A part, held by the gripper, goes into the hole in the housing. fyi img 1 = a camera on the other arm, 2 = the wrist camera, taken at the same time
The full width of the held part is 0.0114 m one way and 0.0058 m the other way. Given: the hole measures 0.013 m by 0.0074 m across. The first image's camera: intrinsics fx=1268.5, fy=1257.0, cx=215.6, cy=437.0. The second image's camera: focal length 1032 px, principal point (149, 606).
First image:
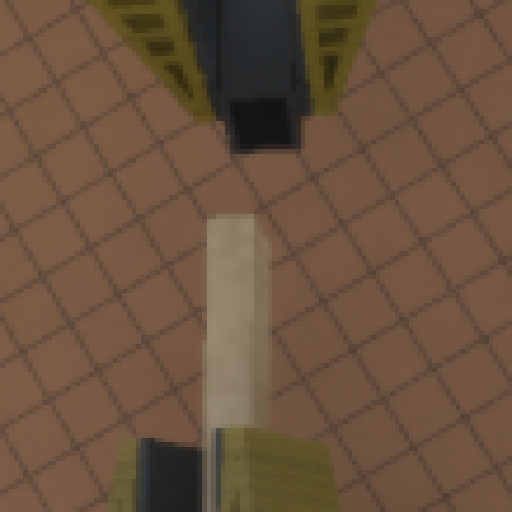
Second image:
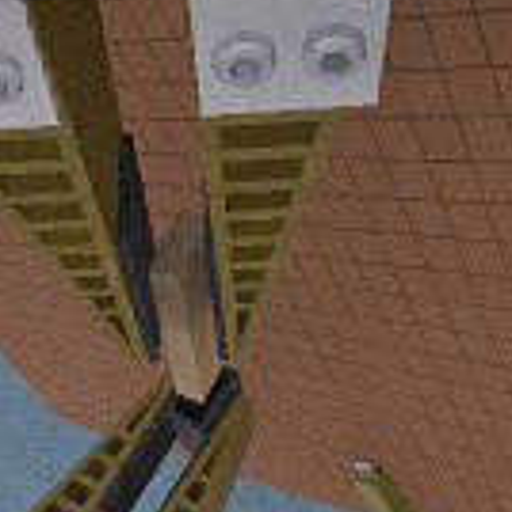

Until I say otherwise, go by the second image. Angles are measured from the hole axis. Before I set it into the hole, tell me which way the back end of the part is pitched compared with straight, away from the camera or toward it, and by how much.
Away from the camera by 3°
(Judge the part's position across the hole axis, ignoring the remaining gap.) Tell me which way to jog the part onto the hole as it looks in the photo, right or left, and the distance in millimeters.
Left, 1.4 millimeters
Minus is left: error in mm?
1.4 mm
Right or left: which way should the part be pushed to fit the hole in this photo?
It should be pushed to the left.
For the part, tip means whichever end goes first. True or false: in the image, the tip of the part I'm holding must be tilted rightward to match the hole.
True
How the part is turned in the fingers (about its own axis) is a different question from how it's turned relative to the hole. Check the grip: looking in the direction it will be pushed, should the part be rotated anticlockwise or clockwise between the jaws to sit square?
It should be rotated anticlockwise between the jaws.
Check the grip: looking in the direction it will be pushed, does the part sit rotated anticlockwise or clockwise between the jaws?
It sits rotated clockwise between the jaws.
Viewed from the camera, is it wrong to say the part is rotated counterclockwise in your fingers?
Yes
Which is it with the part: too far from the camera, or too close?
Too close to the camera, 2.4 mm.
